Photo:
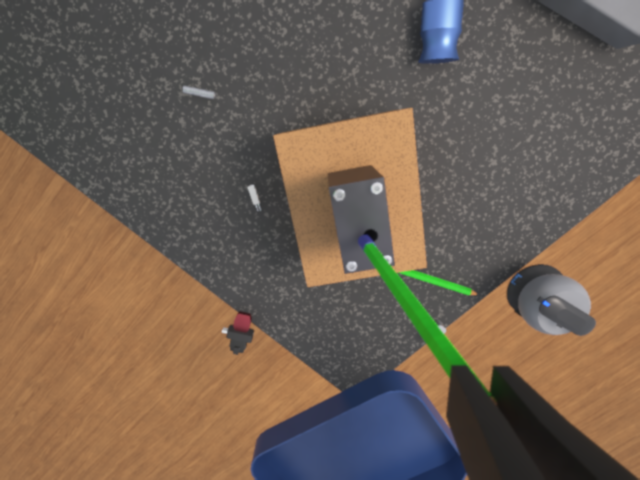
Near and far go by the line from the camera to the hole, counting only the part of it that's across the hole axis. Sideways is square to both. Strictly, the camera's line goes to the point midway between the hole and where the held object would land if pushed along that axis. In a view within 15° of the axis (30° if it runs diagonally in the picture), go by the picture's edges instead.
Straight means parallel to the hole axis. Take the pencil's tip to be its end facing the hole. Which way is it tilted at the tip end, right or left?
left
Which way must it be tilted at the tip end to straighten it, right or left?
right
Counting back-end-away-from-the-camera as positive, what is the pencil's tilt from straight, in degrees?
5 degrees
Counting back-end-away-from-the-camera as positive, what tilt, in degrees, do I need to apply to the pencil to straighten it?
-5 degrees
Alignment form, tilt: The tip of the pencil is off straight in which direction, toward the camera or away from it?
The tip is off straight by 5° toward the camera.
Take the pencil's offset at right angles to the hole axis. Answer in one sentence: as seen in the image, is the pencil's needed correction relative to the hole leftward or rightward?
Its needed correction is rightward.
